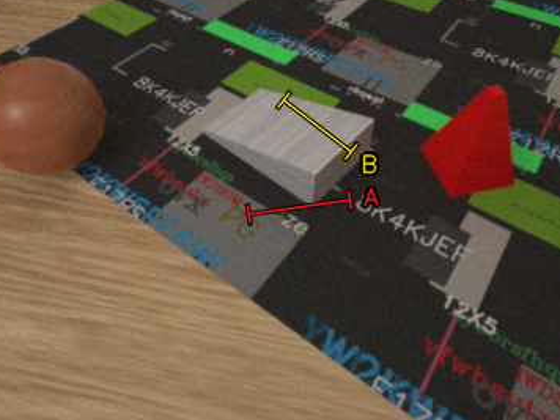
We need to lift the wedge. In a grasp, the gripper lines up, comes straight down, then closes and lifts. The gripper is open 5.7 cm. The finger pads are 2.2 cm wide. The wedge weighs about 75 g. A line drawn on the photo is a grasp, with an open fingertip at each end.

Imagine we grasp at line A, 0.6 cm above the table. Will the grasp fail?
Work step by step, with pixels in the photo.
Open fingertips: [248, 214] and [350, 200]
Way in: clear.
The fingers overlap it by 2.1 cm from their tips.
They meet a corner or a slope.
That's too steep for friction to hold.
Answer: Yes
